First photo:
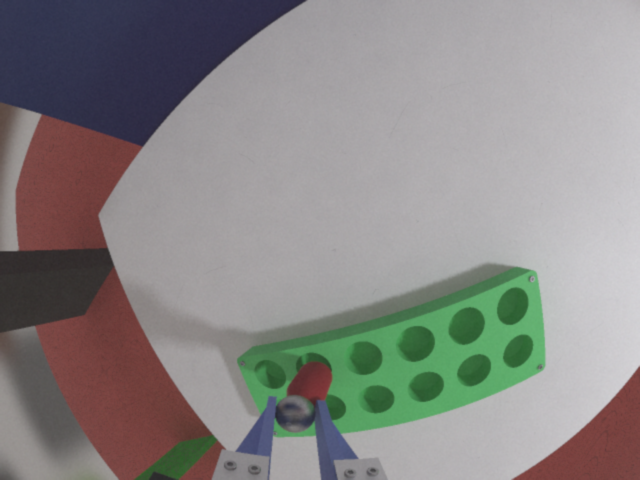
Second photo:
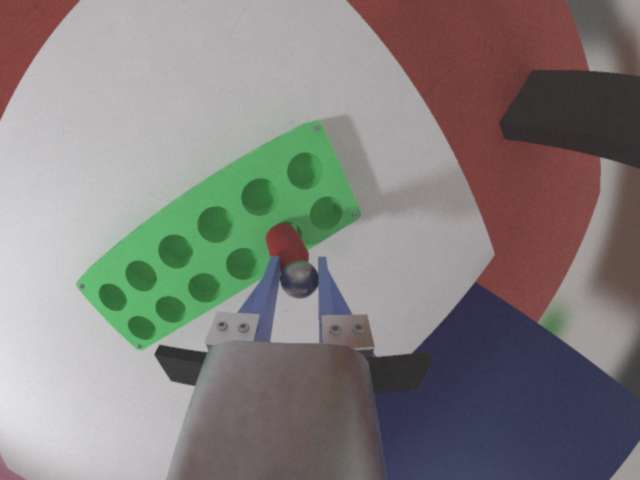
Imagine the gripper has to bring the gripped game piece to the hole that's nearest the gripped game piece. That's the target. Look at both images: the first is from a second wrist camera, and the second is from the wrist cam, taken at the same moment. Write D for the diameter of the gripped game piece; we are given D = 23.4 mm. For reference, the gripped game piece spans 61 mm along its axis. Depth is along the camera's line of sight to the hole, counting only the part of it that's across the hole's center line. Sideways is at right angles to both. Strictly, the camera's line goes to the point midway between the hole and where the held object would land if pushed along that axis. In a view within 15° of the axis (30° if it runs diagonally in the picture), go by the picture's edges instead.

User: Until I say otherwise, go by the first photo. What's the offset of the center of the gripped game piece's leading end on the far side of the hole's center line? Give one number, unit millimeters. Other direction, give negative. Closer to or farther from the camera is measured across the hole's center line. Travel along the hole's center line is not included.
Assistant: +1.7
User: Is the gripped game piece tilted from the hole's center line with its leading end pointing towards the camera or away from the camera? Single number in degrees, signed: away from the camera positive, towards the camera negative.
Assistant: +6
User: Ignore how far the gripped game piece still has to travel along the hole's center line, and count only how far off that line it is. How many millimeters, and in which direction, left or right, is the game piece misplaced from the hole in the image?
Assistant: 3.9 mm, right
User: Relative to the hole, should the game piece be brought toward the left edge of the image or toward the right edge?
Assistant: It should be brought toward the left edge.
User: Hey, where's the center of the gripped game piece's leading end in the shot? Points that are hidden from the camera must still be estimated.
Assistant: [315, 376]
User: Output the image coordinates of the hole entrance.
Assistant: [313, 368]
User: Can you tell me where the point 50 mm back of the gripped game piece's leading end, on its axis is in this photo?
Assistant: [295, 413]
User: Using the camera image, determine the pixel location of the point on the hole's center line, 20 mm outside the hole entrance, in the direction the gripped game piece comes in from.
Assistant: [305, 382]
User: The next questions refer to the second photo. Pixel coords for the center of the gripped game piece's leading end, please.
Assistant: [281, 238]
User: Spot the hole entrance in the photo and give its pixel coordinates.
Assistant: [285, 238]
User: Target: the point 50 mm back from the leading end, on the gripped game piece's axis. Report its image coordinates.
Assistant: [299, 278]
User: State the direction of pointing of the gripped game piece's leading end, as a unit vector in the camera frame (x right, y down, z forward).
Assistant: [-0.29, -0.43, 0.85]
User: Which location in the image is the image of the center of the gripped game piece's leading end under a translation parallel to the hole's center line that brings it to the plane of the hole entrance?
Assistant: [280, 235]
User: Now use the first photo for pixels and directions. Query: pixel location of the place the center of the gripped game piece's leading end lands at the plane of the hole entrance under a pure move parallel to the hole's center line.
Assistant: [317, 372]
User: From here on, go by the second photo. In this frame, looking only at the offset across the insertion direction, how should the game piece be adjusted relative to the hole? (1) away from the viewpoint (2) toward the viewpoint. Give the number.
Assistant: 1
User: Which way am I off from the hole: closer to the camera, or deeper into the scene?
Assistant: Closer to the camera.
